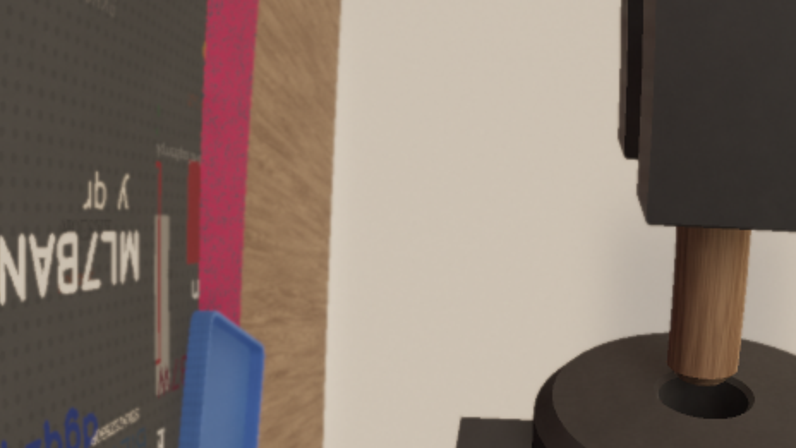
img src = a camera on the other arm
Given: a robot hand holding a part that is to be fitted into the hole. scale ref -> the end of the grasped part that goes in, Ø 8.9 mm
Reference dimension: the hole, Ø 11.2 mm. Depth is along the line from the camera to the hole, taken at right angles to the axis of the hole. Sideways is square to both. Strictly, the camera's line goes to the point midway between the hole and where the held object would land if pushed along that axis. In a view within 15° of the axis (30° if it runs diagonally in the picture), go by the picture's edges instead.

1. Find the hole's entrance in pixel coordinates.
(704, 392)

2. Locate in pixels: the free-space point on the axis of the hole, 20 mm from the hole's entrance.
(723, 231)

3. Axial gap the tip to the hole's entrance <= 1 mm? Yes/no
yes

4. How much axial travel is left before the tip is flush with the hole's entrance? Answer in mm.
0.4 mm

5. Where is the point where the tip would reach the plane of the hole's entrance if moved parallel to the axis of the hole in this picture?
(700, 379)

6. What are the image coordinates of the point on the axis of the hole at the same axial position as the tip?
(704, 389)

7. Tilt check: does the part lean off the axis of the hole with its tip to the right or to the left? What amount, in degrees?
right, 2°

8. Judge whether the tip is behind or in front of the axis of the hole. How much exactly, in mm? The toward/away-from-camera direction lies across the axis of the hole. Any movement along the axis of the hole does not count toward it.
behind, 3.3 mm

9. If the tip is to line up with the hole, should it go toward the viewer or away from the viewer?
toward

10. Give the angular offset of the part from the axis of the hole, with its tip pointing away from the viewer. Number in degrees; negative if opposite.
-5

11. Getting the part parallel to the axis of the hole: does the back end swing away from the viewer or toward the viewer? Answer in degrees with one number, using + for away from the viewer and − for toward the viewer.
-5
